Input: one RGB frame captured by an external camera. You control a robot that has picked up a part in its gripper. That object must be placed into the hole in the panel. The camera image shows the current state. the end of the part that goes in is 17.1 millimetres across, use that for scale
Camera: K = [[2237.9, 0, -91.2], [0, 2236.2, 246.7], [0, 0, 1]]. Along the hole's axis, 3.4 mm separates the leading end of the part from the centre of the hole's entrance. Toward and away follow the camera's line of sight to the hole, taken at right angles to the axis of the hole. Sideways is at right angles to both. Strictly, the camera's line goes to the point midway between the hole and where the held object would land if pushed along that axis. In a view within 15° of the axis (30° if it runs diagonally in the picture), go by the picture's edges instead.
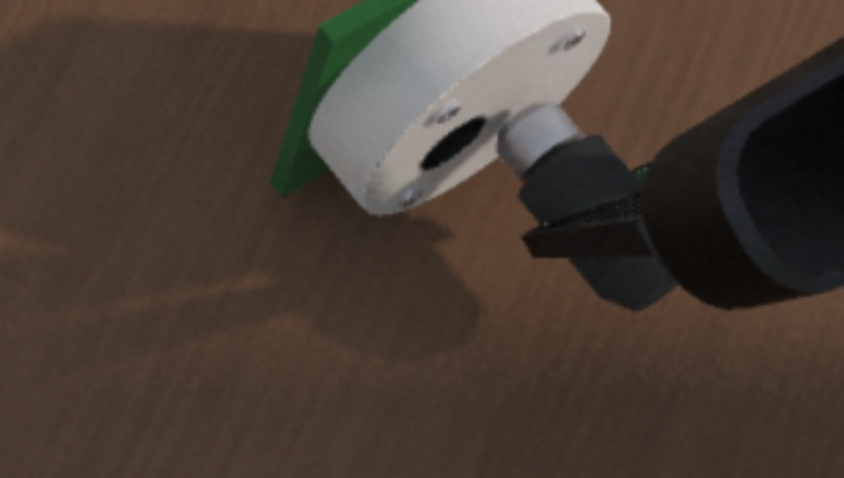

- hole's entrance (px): [453, 143]
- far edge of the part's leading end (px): [524, 125]
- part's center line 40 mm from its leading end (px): [634, 257]
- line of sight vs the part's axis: 75°
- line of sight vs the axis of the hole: 74°
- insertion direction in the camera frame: [-0.53, -0.76, 0.37]
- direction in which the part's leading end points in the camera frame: [-0.52, -0.77, 0.36]
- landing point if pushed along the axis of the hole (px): [510, 108]
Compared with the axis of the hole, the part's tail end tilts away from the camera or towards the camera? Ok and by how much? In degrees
0°
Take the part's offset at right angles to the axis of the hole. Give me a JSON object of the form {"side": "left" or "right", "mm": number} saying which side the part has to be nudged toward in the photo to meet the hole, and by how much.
{"side": "left", "mm": 14.5}
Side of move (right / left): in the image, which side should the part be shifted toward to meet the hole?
Left
